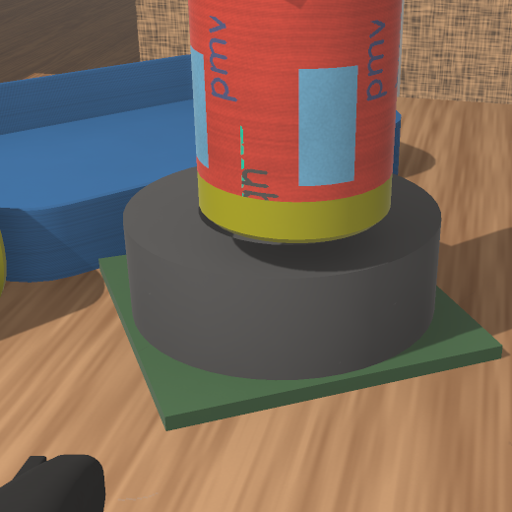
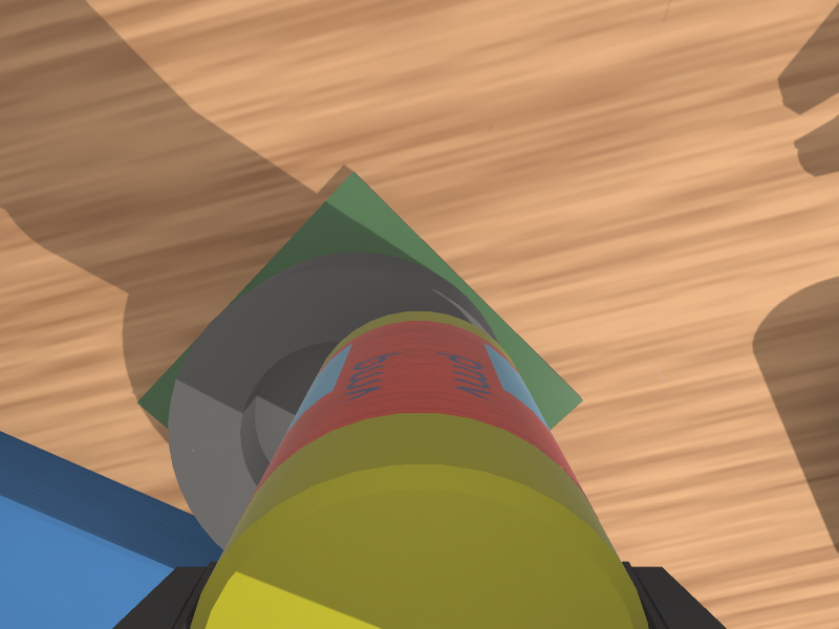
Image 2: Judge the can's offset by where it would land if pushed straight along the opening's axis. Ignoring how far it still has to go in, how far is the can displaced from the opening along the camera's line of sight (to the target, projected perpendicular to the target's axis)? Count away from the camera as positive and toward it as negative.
-16.0 mm

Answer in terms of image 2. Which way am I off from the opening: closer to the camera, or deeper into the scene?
Closer to the camera.

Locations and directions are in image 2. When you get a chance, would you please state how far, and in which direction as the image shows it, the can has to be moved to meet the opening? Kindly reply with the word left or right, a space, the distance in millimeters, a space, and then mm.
left 19.5 mm

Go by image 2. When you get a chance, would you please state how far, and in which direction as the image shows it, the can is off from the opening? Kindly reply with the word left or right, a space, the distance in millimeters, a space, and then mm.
right 19.5 mm
